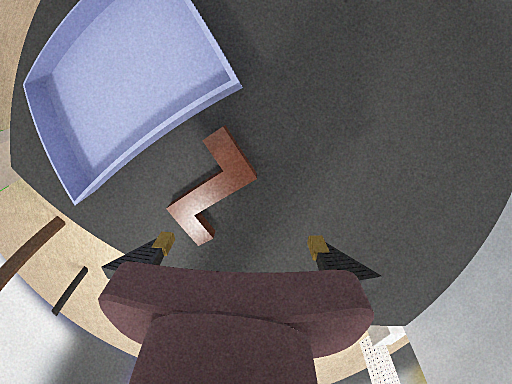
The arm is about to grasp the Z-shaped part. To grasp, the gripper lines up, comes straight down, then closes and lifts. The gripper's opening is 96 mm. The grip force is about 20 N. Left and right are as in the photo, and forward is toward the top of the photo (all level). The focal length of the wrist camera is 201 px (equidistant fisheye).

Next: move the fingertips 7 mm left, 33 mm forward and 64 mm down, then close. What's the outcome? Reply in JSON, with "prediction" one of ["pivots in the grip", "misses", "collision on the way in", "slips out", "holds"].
{"prediction": "holds"}

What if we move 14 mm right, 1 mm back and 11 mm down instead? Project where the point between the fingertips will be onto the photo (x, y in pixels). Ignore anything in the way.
(259, 231)
